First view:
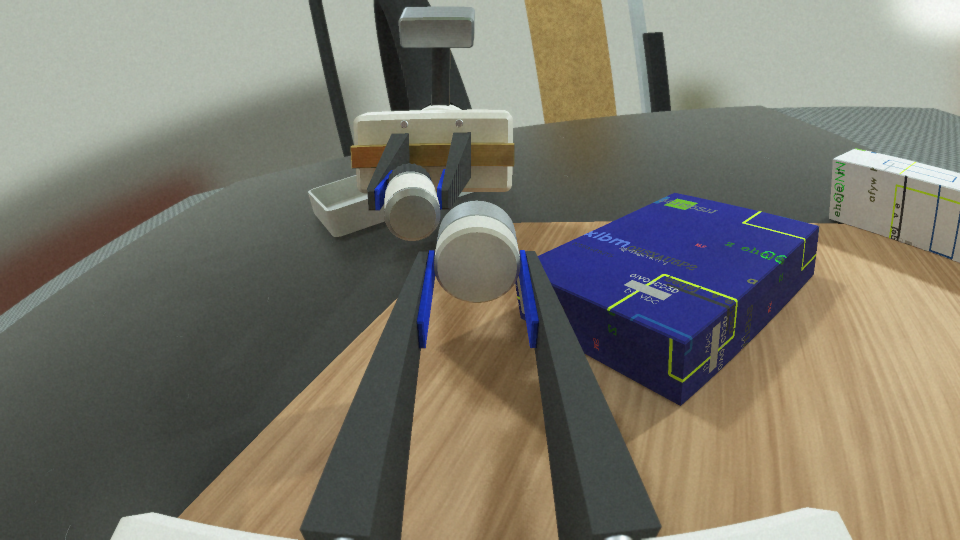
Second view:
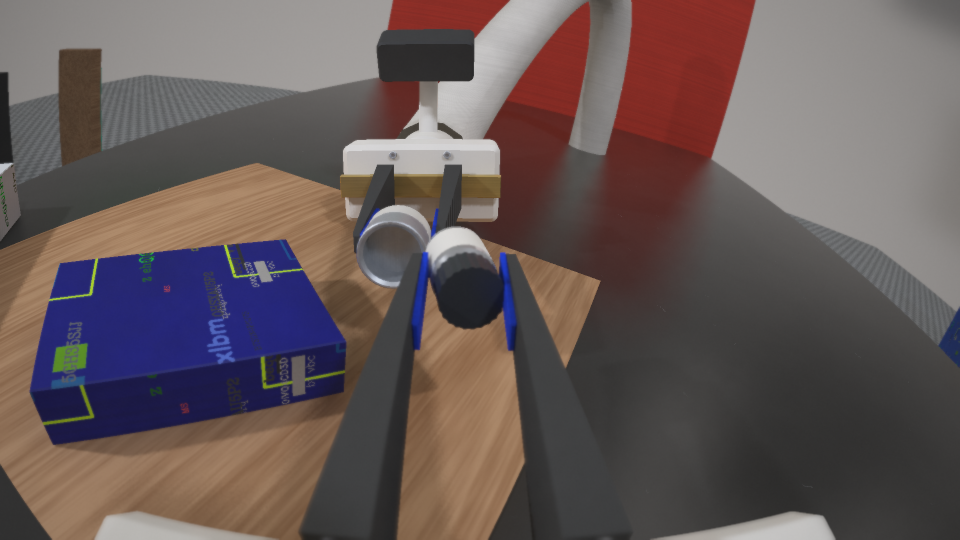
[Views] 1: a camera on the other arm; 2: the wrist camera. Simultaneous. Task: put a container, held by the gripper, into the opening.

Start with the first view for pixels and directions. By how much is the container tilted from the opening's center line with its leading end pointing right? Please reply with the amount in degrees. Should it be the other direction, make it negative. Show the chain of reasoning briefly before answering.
Leading end at (412,217)
30 mm back along its center line: (409,190)
If it were straight, that would be at (420,190)
The difference has a component of 10.8 px left
At about 2.31 px/mm, that's 10.8 / 2.31 = 4.7 mm
Its back end leans asin(4.7 / 30) = 9° that way, so its leading end points right
Final answer: 9
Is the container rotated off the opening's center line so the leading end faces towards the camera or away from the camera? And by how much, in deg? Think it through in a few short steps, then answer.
Leading end at (412,217)
30 mm back along its center line: (409,190)
If it were straight, that would be at (420,190)
The difference has a component of 2.0 px away from the camera
At about 2.17 px/mm, that's 2.0 / 2.17 = 0.9 mm
Its back end leans asin(0.9 / 30) = 2° that way, so its leading end points towards the camera
Final answer: 2 degrees towards
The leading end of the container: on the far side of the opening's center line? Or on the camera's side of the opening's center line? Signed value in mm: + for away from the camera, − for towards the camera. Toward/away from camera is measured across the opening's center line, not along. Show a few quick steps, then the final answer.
The first view: leading end at (412,217), opening at (476,236)
The second view: leading end at (454,252), opening at (391,256)
Let g be the gap along the axis, d the offset away from the first view's camera, and s the offset to the right in the first view
s ≈ -24.4 mm
In the first view it looks 7.3 mm out along the axis: 0.43 g - 0.89 d - 0.15 s = 7.3
In the second view it looks -9.1 mm out along the axis: 0.38 g + 0.79 d + 0.48 s = -9.1
Solving: g = 7.7 mm, d = -0.4 mm
Final answer: -0.4
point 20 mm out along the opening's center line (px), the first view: (476,214)
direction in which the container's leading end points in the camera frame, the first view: [0.17, 0.48, -0.86]
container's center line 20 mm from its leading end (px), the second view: (462,274)
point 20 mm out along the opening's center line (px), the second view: (383,276)
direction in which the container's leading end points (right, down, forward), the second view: [-0.19, -0.39, 0.90]
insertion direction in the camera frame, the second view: [-0.03, -0.38, 0.92]
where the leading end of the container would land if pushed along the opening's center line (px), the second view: (454,245)
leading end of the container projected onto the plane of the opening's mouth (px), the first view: (410,225)
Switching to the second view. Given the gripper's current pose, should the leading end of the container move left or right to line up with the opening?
left
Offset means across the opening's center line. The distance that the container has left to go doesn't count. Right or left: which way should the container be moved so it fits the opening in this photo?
left
